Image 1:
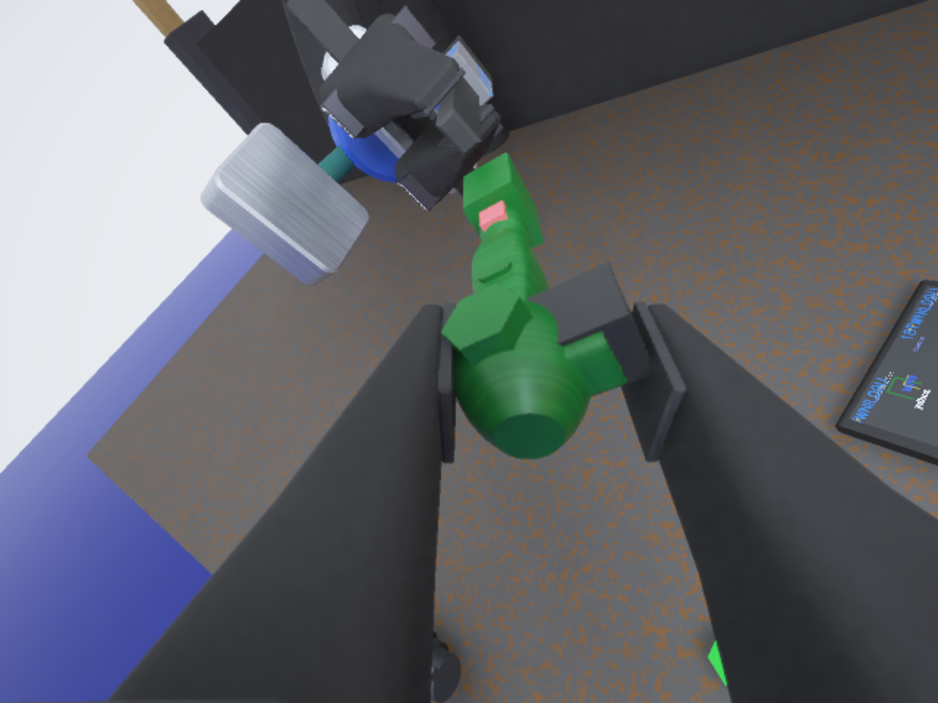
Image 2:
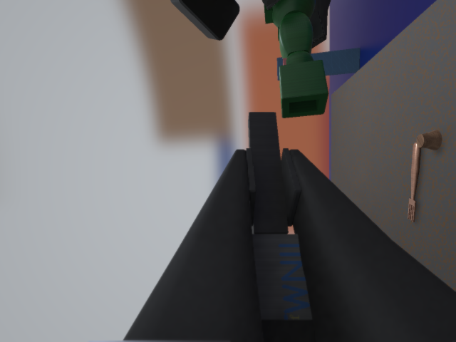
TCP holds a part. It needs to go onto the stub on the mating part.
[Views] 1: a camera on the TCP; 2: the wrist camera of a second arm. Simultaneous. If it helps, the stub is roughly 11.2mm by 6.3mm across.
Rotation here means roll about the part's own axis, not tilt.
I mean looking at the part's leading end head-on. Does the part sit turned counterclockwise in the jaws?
No
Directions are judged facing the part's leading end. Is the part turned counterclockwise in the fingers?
No
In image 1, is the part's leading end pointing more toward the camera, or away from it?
Away
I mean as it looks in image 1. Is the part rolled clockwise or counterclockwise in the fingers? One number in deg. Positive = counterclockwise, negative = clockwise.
+30
